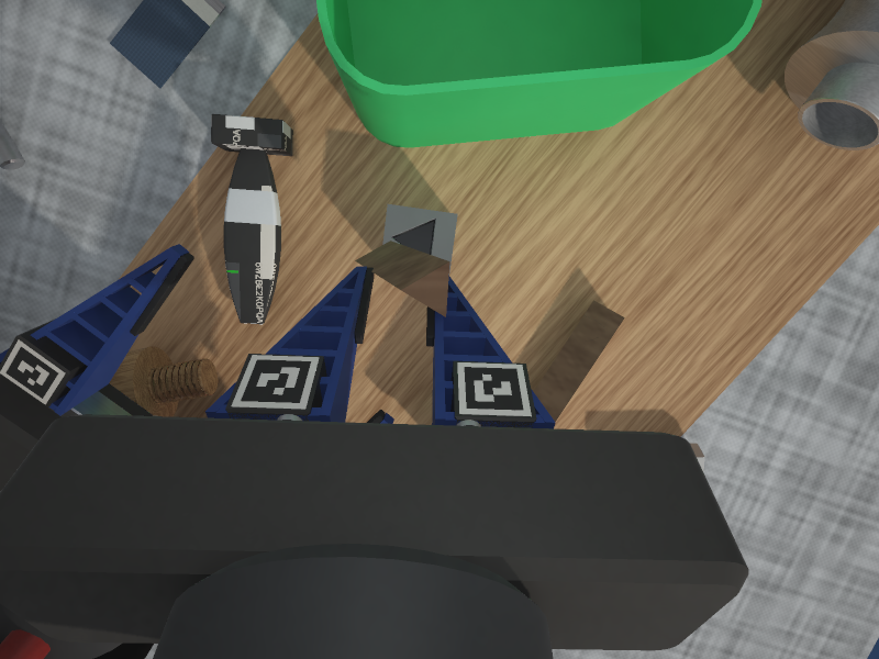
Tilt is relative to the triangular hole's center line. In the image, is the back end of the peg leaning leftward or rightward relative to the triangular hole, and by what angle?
Rightward, 19°

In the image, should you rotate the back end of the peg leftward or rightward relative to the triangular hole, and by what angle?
Leftward, 19°

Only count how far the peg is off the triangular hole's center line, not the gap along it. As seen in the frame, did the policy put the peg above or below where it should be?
Below

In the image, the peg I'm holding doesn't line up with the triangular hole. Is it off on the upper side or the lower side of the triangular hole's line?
lower

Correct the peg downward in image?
No

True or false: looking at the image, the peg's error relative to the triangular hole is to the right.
False

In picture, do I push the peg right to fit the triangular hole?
Yes

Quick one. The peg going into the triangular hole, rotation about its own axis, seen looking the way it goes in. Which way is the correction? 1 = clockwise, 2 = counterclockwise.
1

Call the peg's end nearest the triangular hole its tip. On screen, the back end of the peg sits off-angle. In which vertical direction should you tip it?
Up

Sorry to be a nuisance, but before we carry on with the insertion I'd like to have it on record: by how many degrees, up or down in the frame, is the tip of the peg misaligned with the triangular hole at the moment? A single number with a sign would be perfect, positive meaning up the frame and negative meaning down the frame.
+6°

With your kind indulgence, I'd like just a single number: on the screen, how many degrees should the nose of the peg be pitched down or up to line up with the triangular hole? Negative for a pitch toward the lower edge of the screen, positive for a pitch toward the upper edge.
-6°
